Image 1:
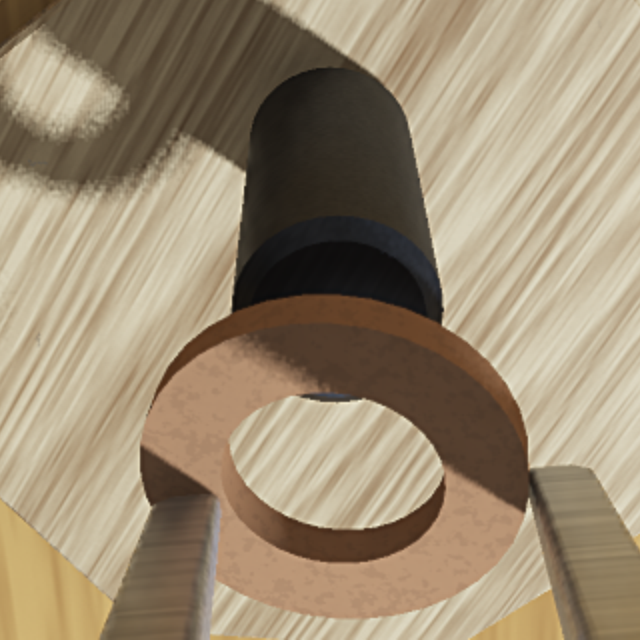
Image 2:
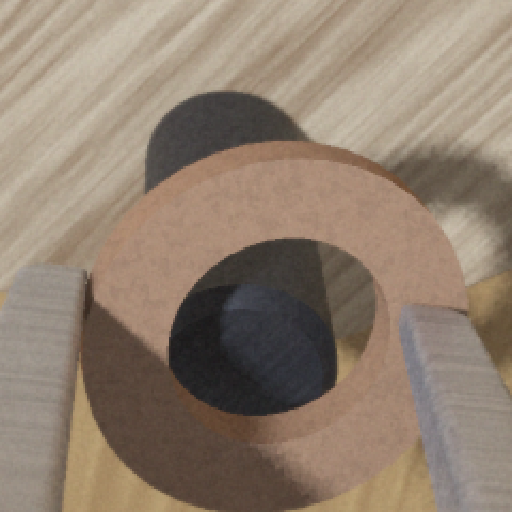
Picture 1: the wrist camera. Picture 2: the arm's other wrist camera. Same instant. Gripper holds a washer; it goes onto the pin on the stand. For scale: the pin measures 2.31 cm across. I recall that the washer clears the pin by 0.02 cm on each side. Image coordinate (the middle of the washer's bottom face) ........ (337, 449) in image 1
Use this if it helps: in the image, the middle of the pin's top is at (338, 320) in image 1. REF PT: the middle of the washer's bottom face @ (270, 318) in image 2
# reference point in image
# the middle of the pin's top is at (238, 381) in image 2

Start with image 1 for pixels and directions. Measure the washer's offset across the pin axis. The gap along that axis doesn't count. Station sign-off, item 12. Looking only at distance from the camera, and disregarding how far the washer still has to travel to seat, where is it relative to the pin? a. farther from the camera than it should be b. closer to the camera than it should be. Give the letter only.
a
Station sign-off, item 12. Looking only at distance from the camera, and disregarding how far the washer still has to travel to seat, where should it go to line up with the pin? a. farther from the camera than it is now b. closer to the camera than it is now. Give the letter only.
b
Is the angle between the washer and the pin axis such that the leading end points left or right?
right
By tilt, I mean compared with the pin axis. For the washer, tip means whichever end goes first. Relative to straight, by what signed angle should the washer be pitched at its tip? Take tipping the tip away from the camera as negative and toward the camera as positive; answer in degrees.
-7°
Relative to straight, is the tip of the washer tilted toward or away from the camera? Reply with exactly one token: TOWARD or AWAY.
TOWARD
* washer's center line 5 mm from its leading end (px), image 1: (332, 481)
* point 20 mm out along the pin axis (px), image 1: (342, 427)
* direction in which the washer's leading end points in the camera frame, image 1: [0.08, -0.49, 0.87]
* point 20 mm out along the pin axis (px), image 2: (247, 510)
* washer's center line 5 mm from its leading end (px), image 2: (280, 342)
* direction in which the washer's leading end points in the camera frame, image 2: [-0.21, -0.25, 0.94]
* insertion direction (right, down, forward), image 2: [-0.05, -0.35, 0.94]
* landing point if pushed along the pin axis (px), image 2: (266, 288)
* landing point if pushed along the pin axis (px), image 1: (336, 420)
